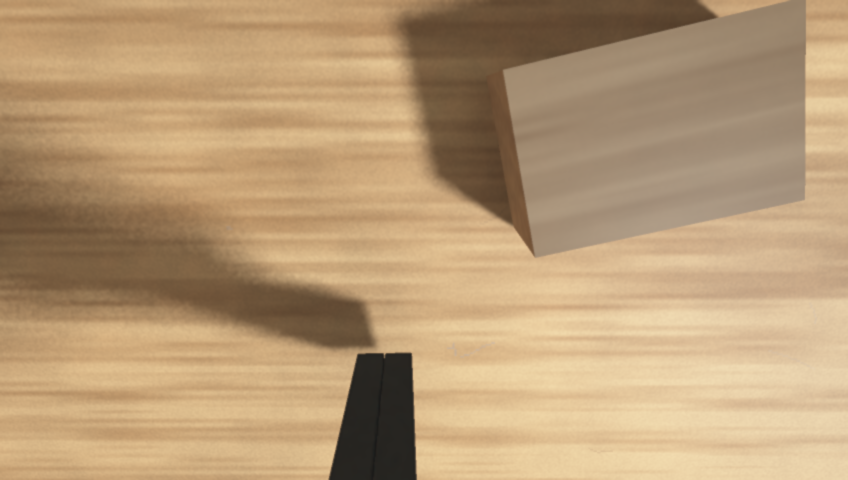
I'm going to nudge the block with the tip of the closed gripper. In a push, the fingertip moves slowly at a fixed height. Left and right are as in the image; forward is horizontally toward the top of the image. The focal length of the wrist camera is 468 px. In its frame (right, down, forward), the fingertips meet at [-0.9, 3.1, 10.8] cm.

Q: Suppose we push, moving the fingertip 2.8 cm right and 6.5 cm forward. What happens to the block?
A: It slides, and turns clockwise by about 20° (seen from above).

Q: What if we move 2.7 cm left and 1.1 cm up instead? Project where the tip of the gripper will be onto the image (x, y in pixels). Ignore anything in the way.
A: [250, 403]

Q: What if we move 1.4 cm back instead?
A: [387, 423]

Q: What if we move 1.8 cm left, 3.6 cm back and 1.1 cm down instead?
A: [327, 465]

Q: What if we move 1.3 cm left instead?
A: [332, 373]

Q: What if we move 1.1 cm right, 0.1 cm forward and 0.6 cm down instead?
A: [434, 357]

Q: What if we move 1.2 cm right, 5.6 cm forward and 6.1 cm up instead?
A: [473, 163]
